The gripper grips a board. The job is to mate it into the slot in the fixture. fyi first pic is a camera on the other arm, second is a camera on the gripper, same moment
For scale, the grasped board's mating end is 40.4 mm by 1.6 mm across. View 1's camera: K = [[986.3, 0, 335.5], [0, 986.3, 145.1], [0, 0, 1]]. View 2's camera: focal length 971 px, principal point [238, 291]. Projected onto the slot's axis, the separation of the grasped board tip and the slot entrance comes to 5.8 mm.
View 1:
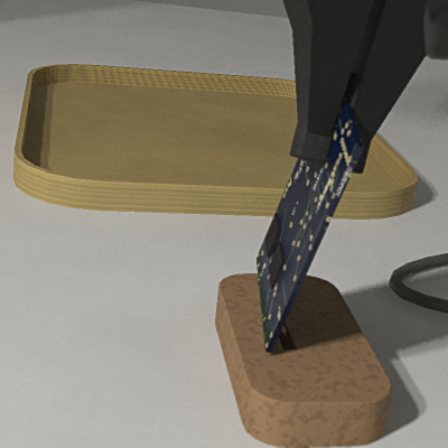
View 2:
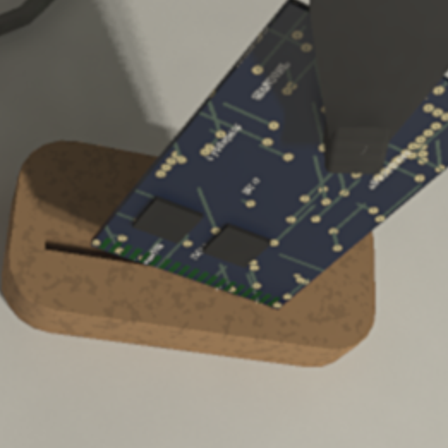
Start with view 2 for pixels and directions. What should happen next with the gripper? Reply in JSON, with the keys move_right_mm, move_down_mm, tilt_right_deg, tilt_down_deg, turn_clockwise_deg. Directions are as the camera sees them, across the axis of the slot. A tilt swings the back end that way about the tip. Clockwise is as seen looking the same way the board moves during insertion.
{"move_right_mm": -5.3, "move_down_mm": -5.4, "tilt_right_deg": -14, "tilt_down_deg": 10, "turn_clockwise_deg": -3}
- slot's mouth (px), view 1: [275, 313]
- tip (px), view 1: [262, 303]
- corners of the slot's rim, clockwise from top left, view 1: [256, 281], [268, 282], [296, 349], [283, 349]
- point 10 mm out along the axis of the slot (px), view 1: [279, 281]
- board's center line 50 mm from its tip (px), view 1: [328, 152]
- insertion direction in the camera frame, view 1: [-0.13, 0.96, 0.27]
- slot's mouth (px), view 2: [154, 258]
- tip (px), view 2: [188, 276]
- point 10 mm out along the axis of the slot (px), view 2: [167, 237]
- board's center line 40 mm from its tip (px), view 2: [311, 154]
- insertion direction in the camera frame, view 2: [-0.31, 0.35, 0.88]
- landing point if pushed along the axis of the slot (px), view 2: [180, 287]
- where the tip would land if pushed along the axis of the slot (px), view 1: [260, 322]
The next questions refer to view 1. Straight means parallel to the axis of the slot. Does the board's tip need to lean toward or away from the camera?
It needs to lean toward the camera.
